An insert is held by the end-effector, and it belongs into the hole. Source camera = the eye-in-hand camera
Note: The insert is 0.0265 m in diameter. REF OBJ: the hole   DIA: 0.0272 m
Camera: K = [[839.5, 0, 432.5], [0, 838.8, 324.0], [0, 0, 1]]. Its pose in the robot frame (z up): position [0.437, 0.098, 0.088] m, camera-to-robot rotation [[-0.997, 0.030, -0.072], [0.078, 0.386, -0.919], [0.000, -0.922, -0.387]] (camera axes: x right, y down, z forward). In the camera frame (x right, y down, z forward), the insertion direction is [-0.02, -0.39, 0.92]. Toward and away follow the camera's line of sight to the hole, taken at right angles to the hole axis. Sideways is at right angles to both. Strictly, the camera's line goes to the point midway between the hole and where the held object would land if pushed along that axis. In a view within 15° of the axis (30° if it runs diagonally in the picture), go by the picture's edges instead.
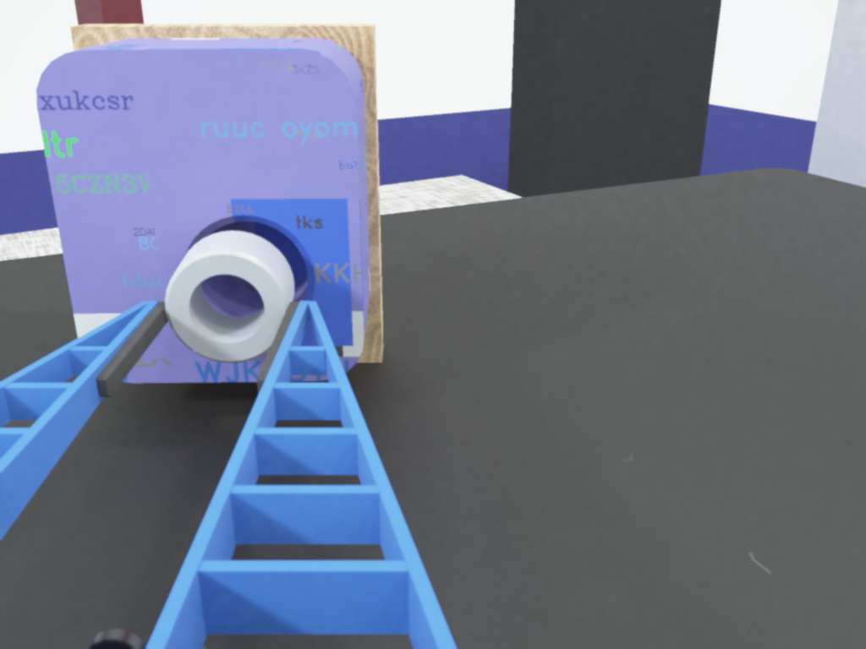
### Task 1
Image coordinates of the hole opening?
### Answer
(249, 279)
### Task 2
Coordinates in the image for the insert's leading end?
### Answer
(236, 285)
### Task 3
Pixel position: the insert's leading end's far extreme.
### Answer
(212, 331)
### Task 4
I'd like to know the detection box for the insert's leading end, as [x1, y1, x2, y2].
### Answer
[178, 231, 294, 337]
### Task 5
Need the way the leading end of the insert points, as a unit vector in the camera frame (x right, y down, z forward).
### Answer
[-0.07, -0.39, 0.92]
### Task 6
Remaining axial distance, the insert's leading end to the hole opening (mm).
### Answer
5 mm
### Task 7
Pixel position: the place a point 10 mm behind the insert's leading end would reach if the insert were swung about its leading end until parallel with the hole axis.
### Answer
(228, 301)
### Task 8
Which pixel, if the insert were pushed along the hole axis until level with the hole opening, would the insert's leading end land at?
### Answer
(240, 279)
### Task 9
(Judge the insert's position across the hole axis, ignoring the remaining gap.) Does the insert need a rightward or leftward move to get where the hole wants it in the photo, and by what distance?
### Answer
Rightward, 2 mm
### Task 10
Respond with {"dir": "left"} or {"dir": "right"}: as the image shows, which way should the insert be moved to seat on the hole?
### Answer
{"dir": "right"}
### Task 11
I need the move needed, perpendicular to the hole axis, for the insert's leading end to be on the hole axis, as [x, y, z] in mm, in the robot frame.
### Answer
[-2.0, 0.1, 0.0]
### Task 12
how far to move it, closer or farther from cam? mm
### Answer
closer, 1 mm
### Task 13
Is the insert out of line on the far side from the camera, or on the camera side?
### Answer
On the far side from the camera, 1 mm.
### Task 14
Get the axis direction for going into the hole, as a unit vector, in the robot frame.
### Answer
[-0.05, -1.00, 0.00]
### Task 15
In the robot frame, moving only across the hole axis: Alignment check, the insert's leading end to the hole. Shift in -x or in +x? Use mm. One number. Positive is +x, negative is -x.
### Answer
-2
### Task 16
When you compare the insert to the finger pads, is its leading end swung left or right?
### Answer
Left
